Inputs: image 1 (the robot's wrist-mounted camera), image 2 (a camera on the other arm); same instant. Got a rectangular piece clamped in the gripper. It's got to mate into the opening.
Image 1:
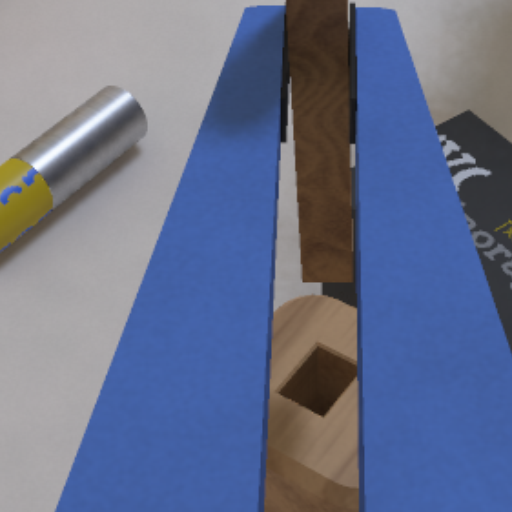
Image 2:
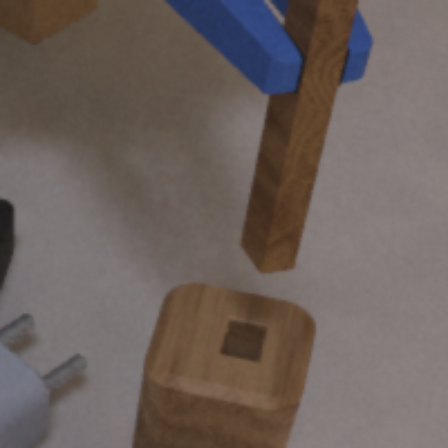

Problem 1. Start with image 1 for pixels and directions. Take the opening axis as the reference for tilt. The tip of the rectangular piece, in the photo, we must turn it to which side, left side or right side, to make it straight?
left
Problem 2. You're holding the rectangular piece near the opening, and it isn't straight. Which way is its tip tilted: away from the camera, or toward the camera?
away
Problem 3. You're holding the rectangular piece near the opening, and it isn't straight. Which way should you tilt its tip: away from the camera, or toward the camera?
toward
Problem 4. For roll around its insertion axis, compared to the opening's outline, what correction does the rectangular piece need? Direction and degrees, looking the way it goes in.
Clockwise 32°
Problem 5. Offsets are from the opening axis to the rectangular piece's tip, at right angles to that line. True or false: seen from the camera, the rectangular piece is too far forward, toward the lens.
False
